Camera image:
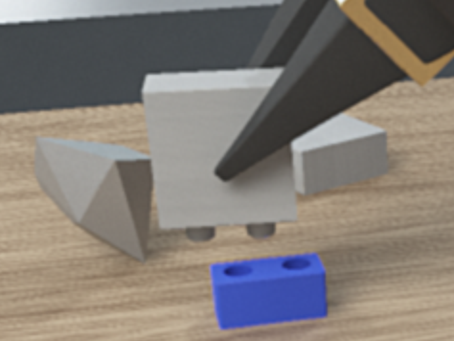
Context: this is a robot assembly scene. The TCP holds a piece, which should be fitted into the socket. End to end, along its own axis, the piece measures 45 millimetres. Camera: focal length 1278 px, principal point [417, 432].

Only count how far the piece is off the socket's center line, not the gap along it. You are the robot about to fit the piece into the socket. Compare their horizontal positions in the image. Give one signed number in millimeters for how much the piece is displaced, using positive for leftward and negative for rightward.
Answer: +9 mm

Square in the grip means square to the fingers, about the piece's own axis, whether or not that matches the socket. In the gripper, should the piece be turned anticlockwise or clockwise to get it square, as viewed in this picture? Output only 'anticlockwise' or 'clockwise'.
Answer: anticlockwise

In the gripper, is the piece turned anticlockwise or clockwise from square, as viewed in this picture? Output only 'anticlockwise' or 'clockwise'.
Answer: clockwise

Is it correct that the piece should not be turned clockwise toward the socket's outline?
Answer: Yes

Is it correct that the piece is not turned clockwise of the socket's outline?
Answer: No

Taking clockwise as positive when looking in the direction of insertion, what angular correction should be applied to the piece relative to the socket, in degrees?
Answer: -7.4°
